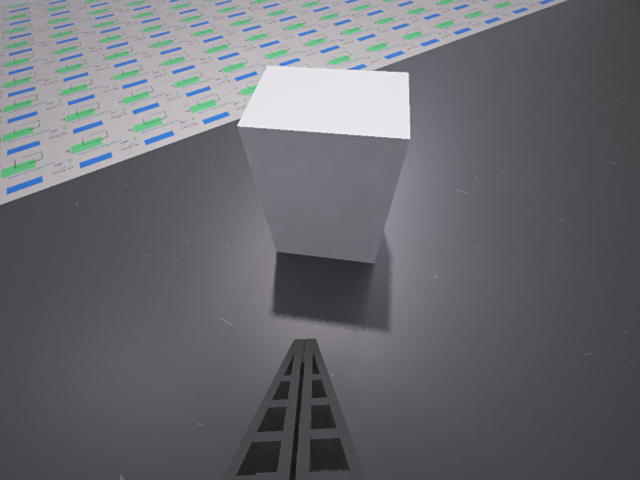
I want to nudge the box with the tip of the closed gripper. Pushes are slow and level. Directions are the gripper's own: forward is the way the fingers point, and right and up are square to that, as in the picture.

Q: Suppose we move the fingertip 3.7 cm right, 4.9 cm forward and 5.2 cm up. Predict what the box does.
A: It slides, and turns counterclockwise by about 20° (seen from above).

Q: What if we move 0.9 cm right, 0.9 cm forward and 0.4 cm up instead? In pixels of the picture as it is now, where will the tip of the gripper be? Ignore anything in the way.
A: (322, 330)

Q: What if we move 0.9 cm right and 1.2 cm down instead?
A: (324, 367)
